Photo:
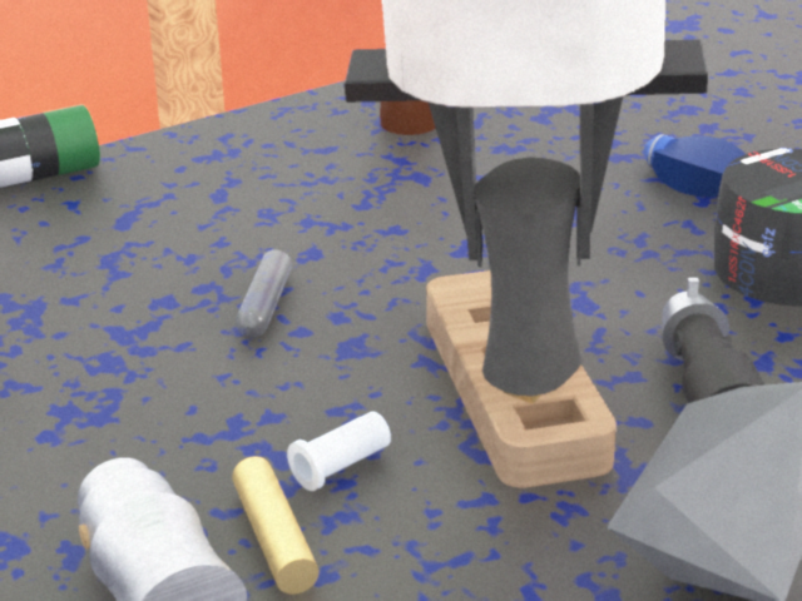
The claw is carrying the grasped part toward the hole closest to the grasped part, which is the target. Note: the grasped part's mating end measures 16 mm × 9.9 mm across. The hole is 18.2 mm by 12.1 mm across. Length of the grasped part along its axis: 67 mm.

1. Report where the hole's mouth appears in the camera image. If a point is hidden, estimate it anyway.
(550, 412)
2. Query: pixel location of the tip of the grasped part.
(532, 384)
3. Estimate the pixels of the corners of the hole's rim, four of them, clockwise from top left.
(514, 405), (573, 396), (586, 419), (526, 428)
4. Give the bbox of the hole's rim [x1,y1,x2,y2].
[514, 396, 586, 428]
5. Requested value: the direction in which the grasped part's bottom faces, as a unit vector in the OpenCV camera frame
[0.07, 0.82, 0.56]
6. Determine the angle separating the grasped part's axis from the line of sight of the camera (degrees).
52°
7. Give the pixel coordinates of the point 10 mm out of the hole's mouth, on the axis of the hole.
(551, 383)
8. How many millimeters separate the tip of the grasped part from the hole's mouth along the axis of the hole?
10.3 mm
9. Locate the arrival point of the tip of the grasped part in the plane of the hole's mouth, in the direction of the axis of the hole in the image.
(531, 414)
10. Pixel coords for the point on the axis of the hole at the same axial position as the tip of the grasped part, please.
(551, 383)
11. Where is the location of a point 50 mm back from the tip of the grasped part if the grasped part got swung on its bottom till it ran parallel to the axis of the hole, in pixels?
(537, 231)
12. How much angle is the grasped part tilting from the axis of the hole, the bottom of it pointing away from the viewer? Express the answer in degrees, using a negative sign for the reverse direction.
4
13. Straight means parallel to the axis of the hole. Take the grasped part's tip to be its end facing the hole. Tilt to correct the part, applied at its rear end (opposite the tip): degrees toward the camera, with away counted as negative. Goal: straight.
-4°
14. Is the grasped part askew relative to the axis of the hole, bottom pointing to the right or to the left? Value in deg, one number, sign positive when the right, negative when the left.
3
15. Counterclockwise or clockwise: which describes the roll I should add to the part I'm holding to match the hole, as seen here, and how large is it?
Clockwise, 41°.
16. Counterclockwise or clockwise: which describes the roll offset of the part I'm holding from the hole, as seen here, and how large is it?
Counterclockwise, 41°.
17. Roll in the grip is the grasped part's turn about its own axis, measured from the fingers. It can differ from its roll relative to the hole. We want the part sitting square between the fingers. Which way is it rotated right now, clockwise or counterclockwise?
Right now it's rotated clockwise, by 32°.
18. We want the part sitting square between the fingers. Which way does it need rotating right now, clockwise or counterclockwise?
It needs rotating counterclockwise, by 32°.
